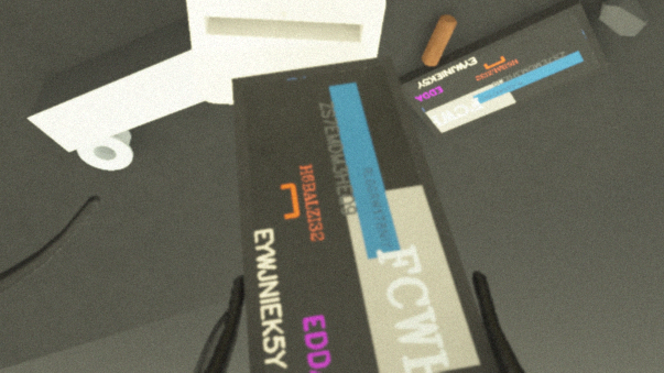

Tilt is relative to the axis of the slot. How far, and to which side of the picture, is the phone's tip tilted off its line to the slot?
9° to the left

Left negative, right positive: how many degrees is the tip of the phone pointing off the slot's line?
-9°

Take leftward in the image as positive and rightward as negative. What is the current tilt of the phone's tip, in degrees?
9°

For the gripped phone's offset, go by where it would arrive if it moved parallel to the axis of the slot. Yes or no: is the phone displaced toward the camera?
No

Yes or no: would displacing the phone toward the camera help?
Yes

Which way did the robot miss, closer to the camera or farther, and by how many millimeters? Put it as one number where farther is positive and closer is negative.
+7 mm

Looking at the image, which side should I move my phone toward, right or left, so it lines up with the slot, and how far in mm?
Left, 11 mm

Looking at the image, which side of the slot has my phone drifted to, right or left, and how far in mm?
Right, 11 mm

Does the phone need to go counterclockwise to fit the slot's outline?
No

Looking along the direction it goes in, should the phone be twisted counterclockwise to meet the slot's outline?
No.
